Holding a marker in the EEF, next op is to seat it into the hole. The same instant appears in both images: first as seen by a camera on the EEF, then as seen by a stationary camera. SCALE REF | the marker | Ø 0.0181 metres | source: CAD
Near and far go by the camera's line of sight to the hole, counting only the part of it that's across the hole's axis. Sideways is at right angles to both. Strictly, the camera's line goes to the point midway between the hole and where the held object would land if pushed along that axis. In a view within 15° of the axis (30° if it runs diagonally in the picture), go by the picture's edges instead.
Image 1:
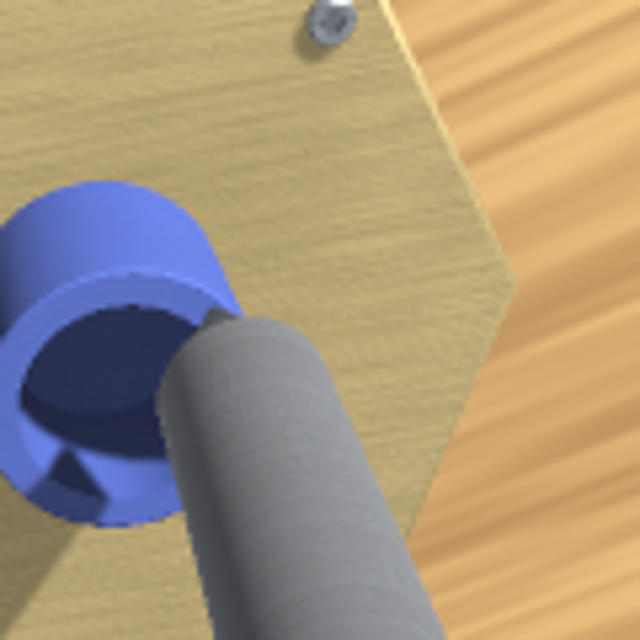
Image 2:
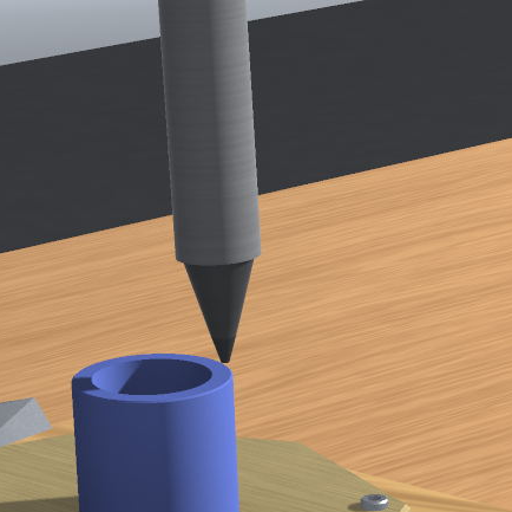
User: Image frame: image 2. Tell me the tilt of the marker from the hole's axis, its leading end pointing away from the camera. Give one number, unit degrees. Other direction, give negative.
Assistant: -2

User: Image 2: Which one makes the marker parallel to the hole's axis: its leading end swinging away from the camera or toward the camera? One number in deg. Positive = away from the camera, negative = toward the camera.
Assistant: 2

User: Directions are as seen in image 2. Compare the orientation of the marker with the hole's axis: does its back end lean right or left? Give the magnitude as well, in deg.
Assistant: left, 1°

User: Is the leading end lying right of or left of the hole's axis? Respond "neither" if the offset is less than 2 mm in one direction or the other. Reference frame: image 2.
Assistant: right
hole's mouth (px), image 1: x=123, y=405
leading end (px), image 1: x=214, y=314
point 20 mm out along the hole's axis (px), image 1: x=145, y=480
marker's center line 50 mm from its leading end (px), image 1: x=282, y=513
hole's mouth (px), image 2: x=151, y=376
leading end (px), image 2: x=225, y=362
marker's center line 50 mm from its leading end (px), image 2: x=210, y=131
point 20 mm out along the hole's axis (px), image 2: x=146, y=286
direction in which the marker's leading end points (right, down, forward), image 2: [0.09, 0.98, 0.20]
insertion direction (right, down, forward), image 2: [0.07, 0.97, 0.24]
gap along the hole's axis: 2 mm
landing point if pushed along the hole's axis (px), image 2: x=225, y=372
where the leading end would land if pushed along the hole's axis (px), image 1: x=210, y=306
